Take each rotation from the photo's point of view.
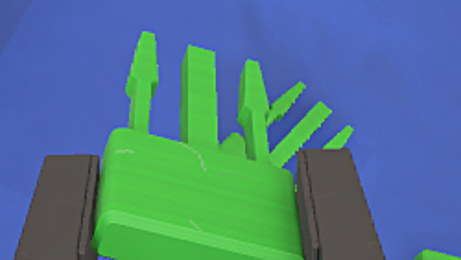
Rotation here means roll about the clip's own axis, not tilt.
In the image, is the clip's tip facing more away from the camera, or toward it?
away

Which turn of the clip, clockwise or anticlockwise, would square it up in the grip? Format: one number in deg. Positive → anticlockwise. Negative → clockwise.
+18

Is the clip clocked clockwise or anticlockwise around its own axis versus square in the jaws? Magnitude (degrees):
18 degrees clockwise
